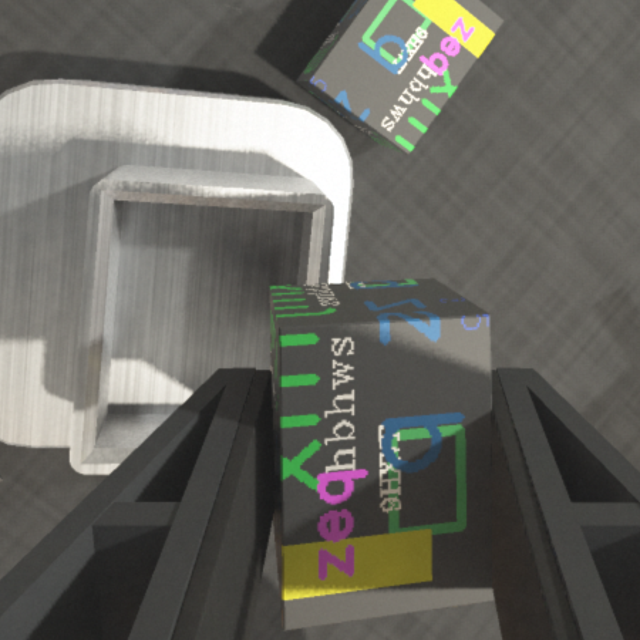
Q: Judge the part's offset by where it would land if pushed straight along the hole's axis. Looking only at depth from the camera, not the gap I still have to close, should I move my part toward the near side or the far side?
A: Toward the near side.
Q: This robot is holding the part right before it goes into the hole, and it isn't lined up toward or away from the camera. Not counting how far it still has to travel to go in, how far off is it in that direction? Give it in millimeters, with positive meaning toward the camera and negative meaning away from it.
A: -7.8 mm
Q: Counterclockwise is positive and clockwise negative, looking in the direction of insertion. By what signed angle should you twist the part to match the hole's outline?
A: -6°
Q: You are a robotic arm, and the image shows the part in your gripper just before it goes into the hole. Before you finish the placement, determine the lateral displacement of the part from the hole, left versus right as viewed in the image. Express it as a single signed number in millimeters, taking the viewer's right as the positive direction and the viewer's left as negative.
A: +16.8 mm
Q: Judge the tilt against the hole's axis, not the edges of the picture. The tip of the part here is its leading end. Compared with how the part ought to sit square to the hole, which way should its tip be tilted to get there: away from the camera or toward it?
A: Toward it
